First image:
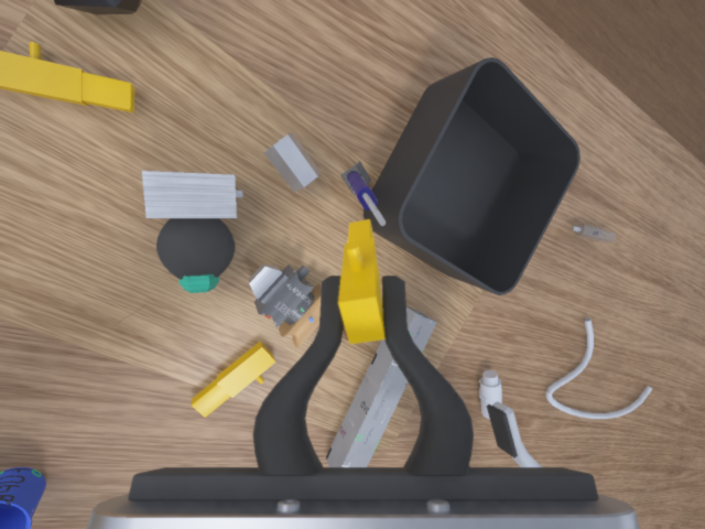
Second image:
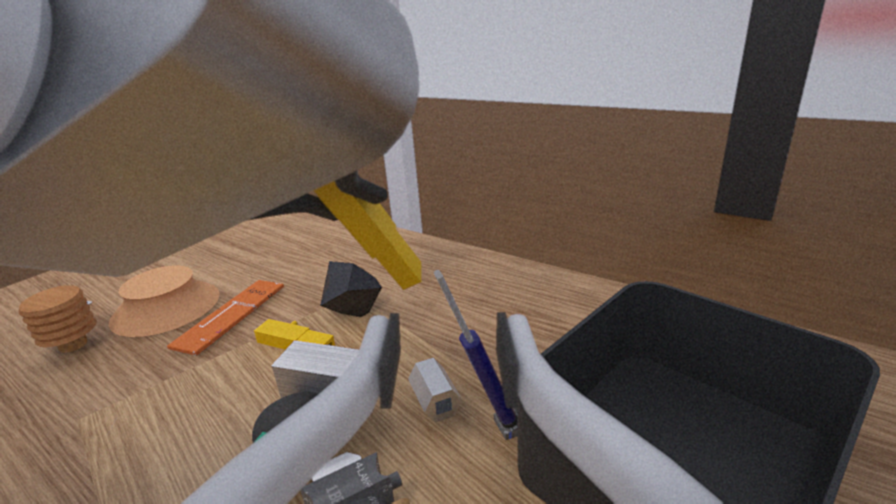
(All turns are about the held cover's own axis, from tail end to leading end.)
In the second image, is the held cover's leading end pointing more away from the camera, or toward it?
Away

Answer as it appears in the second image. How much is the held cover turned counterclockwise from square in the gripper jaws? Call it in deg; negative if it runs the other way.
11
